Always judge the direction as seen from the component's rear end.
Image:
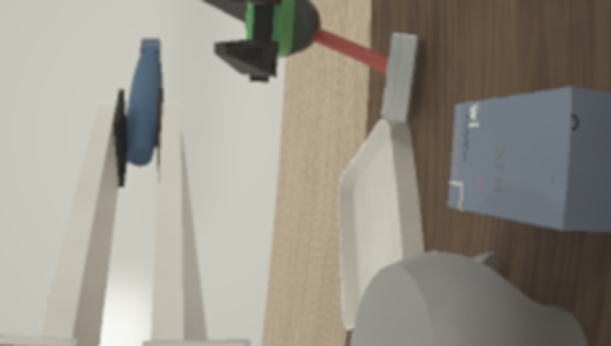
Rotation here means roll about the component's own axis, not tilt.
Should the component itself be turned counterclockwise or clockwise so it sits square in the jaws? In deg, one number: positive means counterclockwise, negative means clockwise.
0.0
